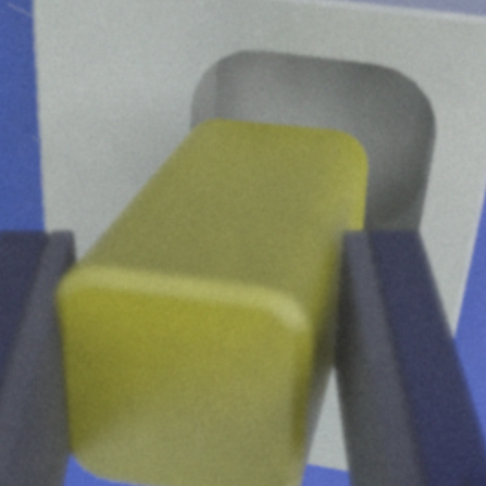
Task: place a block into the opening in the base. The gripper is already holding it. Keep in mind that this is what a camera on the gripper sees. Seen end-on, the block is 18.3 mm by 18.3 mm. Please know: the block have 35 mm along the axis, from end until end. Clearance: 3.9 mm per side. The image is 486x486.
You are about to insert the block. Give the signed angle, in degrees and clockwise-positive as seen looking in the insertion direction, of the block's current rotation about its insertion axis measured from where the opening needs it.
-3°
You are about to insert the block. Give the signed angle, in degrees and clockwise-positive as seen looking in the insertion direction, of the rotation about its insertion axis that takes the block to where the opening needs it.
+3°
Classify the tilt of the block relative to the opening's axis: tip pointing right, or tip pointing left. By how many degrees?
3° right
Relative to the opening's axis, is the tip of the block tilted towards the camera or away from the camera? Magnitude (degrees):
4° away
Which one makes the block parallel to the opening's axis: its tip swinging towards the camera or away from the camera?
towards
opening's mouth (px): (306,172)
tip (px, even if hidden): (274,207)
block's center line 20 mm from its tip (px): (228,298)
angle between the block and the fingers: 15°
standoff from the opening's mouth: 8 mm
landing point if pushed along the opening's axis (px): (286,172)
